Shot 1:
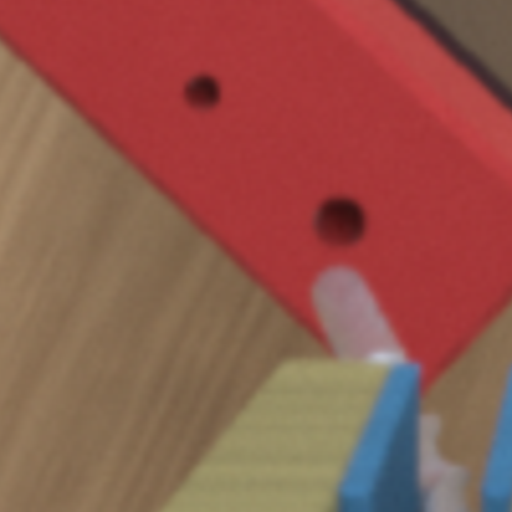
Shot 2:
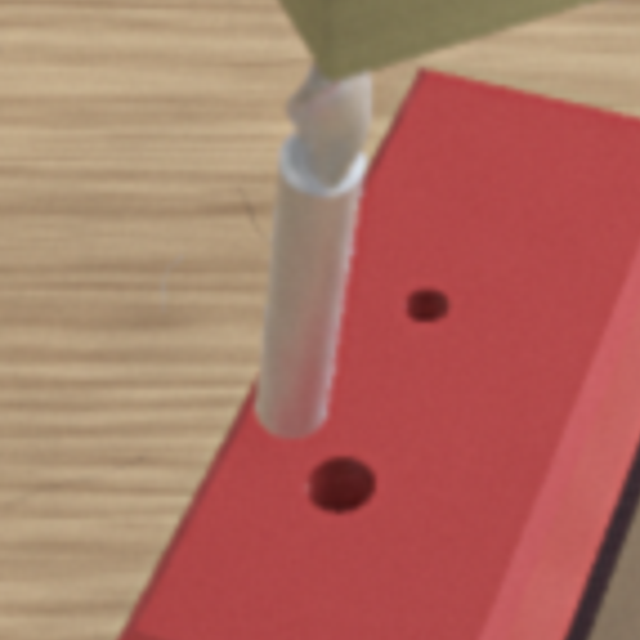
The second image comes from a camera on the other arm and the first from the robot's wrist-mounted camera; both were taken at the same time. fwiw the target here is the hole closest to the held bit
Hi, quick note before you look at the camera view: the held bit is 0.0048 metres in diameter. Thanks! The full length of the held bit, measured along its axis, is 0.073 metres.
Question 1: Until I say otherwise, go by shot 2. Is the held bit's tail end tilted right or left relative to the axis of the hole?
right

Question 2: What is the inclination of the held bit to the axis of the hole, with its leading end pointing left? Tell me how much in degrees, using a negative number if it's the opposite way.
6

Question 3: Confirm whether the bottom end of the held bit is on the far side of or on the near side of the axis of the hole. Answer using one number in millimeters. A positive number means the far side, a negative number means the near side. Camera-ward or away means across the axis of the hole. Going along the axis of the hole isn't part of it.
-2.7

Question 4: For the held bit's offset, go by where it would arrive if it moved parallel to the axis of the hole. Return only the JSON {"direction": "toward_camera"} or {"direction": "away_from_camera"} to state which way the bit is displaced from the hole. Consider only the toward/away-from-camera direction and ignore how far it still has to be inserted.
{"direction": "toward_camera"}

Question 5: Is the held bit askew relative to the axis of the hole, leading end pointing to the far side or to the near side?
far side

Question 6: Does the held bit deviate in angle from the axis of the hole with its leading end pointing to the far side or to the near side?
far side
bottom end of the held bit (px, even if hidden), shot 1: (338, 292)
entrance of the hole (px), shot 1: (339, 222)
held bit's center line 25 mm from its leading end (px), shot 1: (372, 360)
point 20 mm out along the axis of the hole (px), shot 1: (305, 273)
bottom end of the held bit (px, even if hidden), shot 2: (290, 410)
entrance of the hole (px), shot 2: (340, 484)
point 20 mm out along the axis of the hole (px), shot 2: (324, 301)
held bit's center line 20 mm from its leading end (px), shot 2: (308, 265)
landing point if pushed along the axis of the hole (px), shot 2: (303, 519)
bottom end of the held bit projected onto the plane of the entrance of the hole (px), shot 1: (357, 260)

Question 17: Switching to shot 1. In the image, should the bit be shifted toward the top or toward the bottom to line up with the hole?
Toward the top
